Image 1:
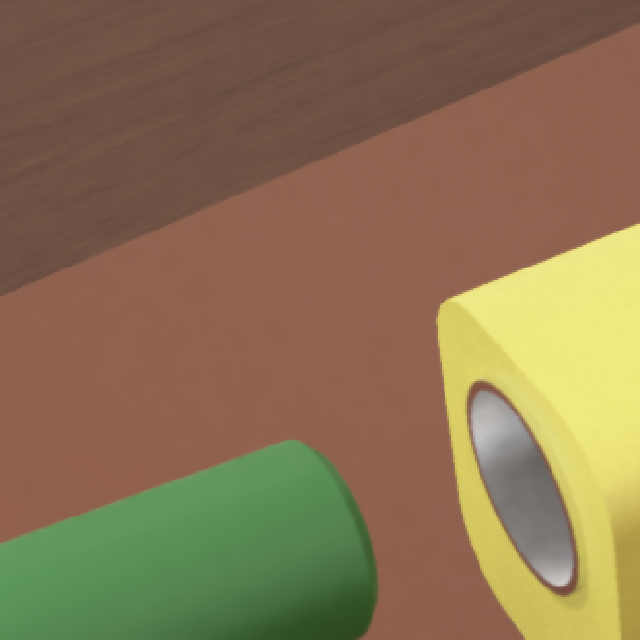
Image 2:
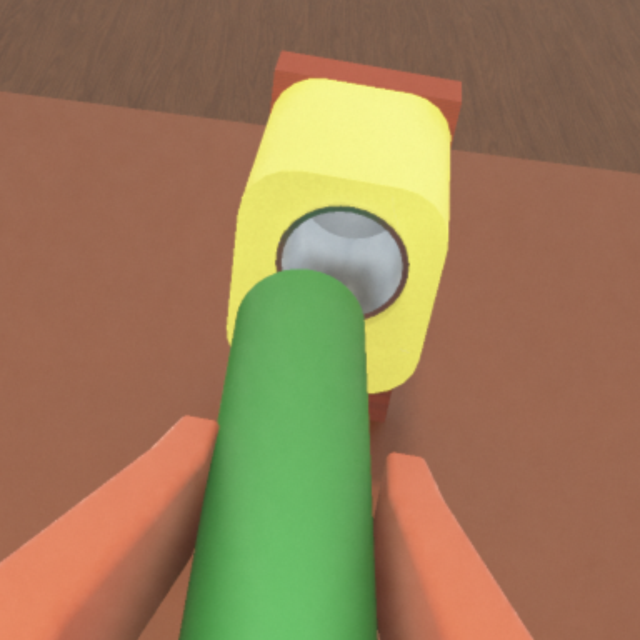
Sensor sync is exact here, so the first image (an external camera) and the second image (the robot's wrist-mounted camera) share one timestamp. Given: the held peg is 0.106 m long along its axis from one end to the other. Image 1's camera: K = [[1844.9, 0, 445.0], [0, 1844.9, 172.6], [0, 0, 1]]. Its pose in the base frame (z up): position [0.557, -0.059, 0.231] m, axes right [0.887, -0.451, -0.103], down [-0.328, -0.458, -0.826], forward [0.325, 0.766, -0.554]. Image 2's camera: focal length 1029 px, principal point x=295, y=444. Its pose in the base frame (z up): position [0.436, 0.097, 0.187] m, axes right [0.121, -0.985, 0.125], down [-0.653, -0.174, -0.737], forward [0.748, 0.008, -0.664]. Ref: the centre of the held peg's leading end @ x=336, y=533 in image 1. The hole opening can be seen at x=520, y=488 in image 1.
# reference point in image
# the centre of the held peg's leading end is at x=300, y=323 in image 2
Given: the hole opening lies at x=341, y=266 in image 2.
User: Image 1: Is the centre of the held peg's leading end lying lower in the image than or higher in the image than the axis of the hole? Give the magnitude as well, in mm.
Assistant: higher, 4.0 mm
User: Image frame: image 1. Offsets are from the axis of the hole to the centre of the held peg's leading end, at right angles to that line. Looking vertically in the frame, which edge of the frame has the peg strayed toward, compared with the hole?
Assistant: The top edge
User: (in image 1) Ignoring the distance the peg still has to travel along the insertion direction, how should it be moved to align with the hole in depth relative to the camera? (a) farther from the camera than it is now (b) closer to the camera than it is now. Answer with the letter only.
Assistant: b
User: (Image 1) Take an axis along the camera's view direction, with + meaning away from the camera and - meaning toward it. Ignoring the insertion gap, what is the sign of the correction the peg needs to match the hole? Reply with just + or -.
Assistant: -
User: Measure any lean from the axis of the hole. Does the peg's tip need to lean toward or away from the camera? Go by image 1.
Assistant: It needs to lean toward the camera.
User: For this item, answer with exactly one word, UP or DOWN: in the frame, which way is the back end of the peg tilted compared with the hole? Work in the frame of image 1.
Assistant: UP
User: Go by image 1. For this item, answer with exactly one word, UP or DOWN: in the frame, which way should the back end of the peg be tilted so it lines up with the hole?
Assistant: DOWN
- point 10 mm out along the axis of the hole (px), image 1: x=449, y=519
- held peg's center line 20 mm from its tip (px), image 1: x=187, y=591
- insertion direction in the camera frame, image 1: [0.89, -0.33, 0.33]
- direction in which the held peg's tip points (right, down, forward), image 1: [0.86, -0.26, 0.44]
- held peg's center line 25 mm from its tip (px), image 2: x=295, y=390
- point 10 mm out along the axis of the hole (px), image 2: x=337, y=291
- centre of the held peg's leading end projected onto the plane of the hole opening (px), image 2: x=312, y=264
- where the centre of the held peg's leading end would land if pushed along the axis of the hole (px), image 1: x=497, y=463
